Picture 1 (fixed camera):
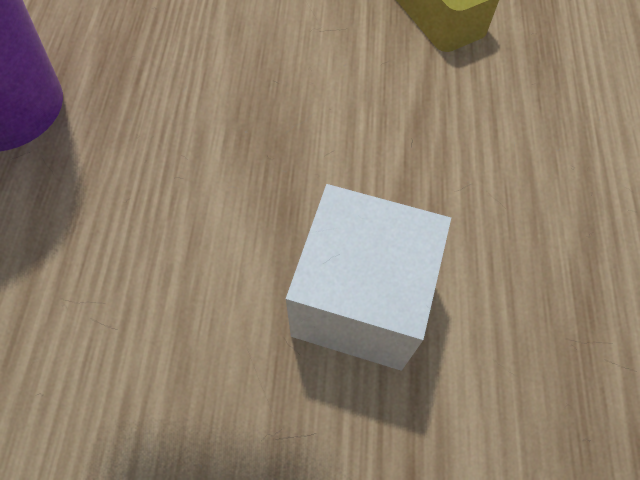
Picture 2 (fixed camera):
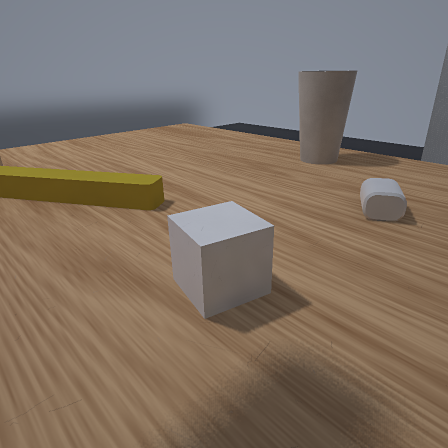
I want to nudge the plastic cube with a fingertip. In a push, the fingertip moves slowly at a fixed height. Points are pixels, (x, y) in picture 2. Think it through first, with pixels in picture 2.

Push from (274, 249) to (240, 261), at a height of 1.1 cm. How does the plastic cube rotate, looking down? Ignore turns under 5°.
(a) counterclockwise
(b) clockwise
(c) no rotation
Center of mass: (219, 254)
The line of the push goes through the center of mass.
That leaves almost no lever to turn it.
Answer: c
